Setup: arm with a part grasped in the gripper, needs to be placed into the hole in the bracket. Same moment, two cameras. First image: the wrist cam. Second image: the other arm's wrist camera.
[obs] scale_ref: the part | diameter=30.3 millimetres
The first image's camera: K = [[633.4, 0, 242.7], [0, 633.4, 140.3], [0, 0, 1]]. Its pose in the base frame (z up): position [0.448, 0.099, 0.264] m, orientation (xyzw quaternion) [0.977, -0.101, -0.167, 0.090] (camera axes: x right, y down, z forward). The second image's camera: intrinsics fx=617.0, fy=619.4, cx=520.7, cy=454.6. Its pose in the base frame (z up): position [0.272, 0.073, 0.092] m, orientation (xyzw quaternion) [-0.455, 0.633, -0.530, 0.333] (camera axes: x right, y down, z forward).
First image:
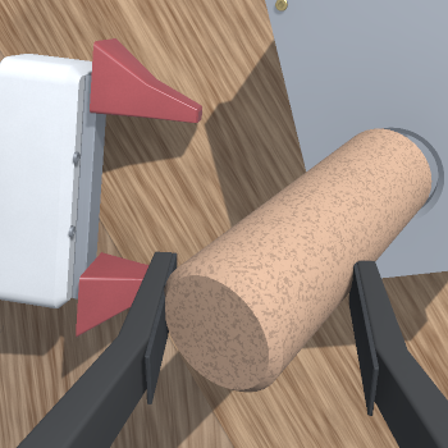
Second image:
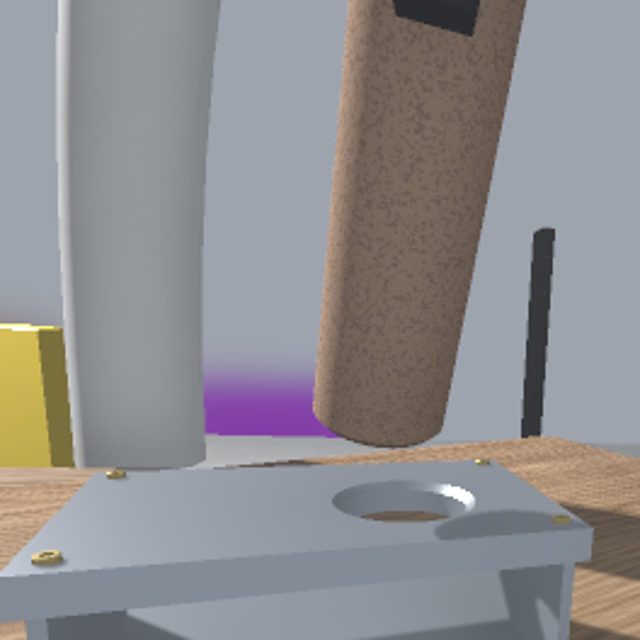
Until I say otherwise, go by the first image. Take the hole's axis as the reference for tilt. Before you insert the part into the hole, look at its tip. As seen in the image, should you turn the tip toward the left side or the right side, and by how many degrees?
The left side, 13 degrees
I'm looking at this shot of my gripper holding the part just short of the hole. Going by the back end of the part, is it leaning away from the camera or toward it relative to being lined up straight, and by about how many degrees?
Away from the camera, 12°
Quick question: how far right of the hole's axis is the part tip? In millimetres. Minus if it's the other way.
-2.2
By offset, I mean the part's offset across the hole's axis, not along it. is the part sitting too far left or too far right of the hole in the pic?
too far left
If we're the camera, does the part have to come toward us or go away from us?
away from us
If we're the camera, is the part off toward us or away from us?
toward us
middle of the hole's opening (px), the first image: [392, 176]
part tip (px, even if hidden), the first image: [386, 172]
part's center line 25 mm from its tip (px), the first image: [353, 203]
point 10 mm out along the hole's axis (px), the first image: [389, 184]
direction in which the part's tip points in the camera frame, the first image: [0.55, -0.32, 0.77]
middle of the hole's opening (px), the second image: [405, 499]
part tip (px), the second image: [378, 420]
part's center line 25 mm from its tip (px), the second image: [393, 319]
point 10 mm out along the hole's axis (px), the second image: [406, 459]
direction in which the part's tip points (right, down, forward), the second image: [-0.23, 0.86, 0.45]
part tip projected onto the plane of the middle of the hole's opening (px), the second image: [378, 499]
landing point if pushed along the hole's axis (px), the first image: [391, 157]
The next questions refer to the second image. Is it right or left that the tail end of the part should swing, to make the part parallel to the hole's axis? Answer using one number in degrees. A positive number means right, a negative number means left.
-7
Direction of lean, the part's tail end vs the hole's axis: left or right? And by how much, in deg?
7 degrees right
